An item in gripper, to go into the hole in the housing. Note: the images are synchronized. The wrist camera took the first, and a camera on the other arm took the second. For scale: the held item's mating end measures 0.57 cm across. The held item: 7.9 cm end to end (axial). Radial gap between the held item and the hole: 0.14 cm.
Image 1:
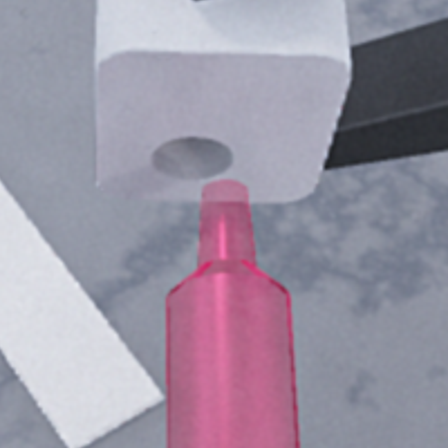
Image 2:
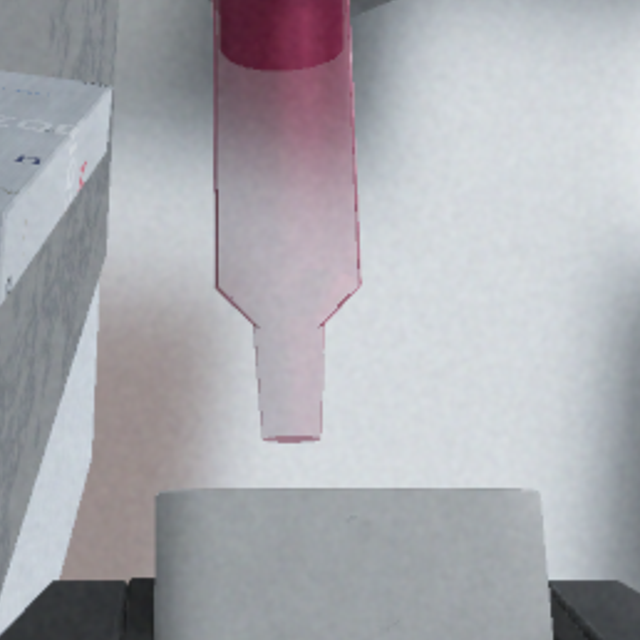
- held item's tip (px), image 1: x=224, y=190
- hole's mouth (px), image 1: x=192, y=159
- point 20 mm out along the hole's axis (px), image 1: x=195, y=341
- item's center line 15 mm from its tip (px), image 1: x=229, y=331
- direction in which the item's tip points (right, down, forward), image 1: [0.03, -0.86, 0.51]
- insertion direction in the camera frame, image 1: [0.03, -0.86, 0.51]
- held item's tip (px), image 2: x=291, y=439
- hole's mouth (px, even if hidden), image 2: x=271, y=503
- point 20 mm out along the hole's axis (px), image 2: x=266, y=252
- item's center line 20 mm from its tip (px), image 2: x=285, y=188
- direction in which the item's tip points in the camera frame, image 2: [0.00, 0.94, -0.33]
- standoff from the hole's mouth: 4.5 mm
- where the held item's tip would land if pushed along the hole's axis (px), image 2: x=293, y=500
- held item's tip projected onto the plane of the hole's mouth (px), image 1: x=223, y=152
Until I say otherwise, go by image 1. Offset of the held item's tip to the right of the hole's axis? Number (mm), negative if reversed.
3.1
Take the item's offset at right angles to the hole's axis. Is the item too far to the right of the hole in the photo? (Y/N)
Y
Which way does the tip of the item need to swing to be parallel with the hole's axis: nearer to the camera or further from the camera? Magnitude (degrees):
0°
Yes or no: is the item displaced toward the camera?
Yes
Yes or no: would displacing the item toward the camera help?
No
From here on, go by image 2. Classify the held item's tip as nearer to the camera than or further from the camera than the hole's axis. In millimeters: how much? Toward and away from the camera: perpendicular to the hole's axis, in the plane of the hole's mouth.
nearer, 2.9 mm
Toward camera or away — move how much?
2.9 mm away from the camera.
